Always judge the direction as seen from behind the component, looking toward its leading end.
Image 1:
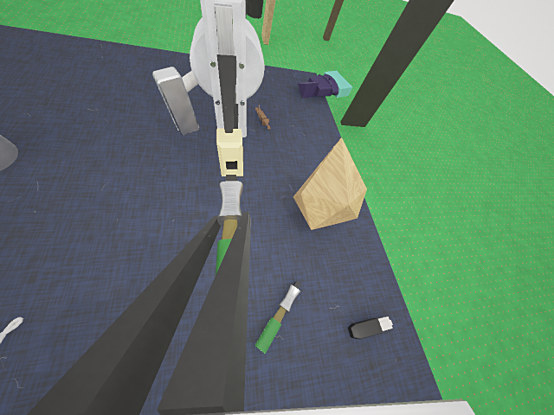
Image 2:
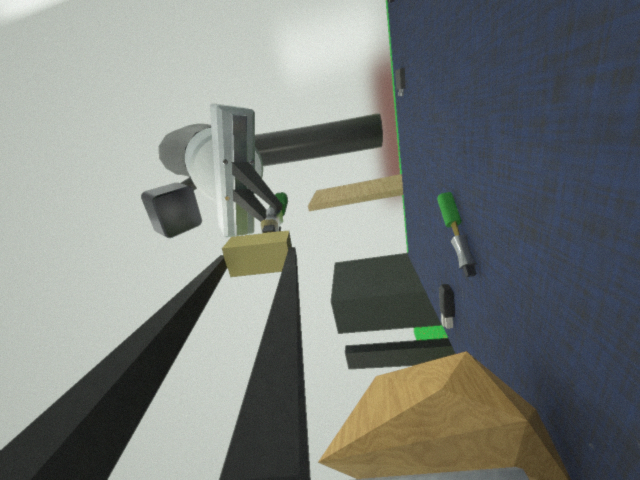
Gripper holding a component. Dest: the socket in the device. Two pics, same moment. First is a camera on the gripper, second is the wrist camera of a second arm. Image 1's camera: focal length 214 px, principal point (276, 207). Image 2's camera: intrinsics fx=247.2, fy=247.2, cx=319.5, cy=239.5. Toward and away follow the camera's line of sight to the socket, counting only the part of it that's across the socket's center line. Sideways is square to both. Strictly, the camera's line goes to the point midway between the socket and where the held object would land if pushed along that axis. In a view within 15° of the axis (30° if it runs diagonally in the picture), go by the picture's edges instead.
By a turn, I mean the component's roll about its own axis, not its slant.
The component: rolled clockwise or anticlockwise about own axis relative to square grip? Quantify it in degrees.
clockwise, 12 degrees

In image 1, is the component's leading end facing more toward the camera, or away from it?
away
